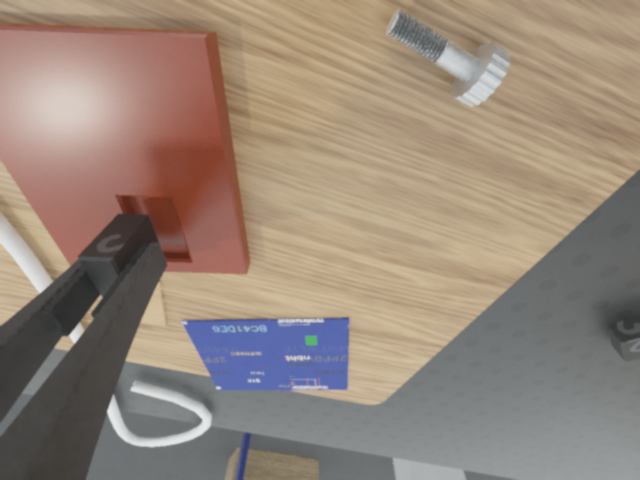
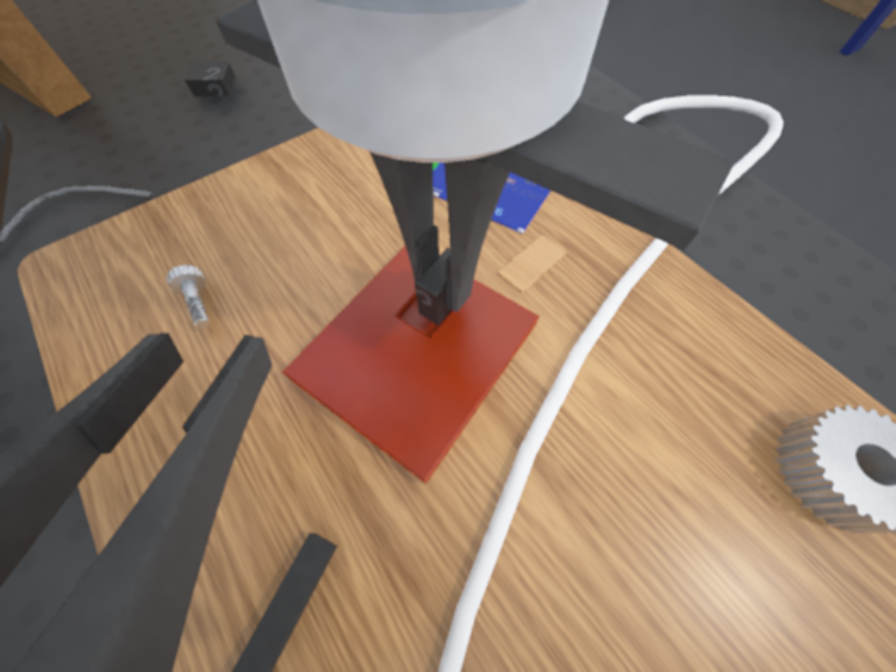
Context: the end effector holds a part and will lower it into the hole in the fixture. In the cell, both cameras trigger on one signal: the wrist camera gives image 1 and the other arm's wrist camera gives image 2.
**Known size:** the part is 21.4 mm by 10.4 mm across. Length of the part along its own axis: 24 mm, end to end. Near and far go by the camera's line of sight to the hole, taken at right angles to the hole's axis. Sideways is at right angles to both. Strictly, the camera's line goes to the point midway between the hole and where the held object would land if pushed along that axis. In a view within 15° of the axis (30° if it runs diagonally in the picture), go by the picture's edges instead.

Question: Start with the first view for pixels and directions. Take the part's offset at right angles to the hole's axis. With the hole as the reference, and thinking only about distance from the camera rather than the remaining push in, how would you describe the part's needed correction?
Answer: Closer to the camera

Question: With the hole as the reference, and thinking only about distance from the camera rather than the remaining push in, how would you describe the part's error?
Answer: Further from the camera than the target
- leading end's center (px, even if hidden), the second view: x=443, y=303

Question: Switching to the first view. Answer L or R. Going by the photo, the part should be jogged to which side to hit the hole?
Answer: R

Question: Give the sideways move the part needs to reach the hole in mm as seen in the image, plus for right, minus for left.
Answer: +2.4 mm
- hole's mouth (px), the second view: x=432, y=302

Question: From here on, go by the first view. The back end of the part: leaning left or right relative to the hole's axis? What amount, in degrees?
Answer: 0°
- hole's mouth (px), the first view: x=157, y=231
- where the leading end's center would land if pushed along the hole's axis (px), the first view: x=146, y=234
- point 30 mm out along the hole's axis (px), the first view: x=113, y=292
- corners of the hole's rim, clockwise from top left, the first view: x=118, y=197, x=170, y=199, x=189, y=260, x=145, y=259
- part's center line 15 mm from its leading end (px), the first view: x=123, y=264
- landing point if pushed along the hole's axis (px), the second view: x=443, y=305
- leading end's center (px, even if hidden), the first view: x=144, y=236
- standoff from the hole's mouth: 0.0014 m
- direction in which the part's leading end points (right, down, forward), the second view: [0.01, 0.46, 0.89]
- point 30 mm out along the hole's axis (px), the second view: x=429, y=259
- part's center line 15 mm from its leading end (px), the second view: x=442, y=283

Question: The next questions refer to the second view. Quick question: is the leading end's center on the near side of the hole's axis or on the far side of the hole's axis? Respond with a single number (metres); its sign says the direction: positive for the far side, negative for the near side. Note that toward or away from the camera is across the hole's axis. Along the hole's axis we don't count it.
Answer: -0.0016

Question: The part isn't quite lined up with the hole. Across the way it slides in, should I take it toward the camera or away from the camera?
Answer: away
